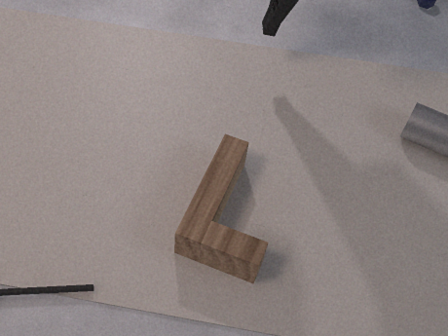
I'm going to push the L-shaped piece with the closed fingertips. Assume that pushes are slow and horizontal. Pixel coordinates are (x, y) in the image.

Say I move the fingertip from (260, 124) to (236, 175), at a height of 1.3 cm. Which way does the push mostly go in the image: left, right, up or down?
down

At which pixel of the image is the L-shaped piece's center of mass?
(218, 213)

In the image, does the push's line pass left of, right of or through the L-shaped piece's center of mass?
Through it

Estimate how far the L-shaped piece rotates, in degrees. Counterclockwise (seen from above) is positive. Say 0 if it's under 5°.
0
